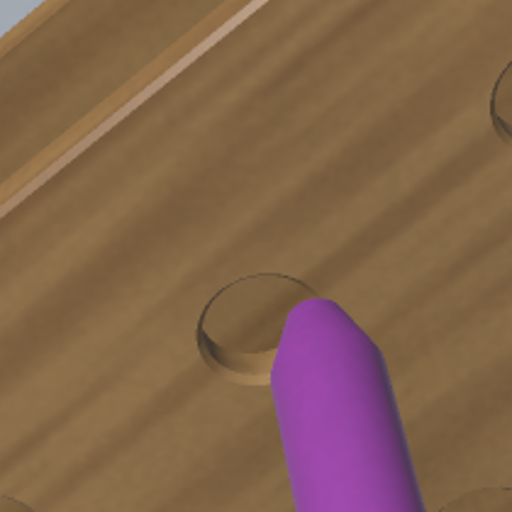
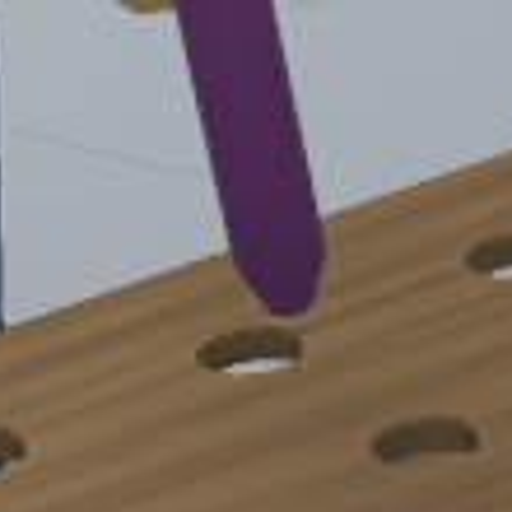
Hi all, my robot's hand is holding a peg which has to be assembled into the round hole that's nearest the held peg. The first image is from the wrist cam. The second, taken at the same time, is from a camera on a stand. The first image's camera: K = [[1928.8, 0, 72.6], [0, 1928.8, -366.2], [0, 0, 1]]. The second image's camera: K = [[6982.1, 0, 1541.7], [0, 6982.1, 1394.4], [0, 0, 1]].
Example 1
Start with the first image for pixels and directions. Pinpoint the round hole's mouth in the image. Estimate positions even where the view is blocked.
(262, 330)
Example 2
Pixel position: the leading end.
(315, 319)
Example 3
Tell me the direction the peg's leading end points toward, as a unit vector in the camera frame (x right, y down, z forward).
[-0.07, -0.45, 0.89]
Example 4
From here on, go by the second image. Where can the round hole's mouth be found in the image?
(253, 350)
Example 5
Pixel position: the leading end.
(290, 304)
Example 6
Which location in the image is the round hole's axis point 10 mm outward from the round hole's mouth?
(231, 219)
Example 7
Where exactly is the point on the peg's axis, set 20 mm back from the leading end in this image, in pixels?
(235, 57)
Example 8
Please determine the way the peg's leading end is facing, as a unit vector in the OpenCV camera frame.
[0.07, 0.76, 0.65]
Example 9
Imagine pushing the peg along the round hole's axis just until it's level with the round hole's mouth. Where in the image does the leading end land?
(295, 334)
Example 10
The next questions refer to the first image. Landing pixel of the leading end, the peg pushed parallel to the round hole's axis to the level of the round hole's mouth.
(307, 294)
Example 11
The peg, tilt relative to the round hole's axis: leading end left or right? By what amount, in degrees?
Right, 3 deg
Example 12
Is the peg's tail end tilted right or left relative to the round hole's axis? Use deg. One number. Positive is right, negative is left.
-3
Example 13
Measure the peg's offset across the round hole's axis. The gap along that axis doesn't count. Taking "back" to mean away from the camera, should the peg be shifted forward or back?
back
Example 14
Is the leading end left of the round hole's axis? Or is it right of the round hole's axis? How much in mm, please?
Right, 3.2 mm
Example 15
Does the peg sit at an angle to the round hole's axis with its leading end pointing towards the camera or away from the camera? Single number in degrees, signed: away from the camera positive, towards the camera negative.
-8
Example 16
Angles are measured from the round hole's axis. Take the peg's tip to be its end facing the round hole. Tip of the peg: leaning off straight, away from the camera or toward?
Toward
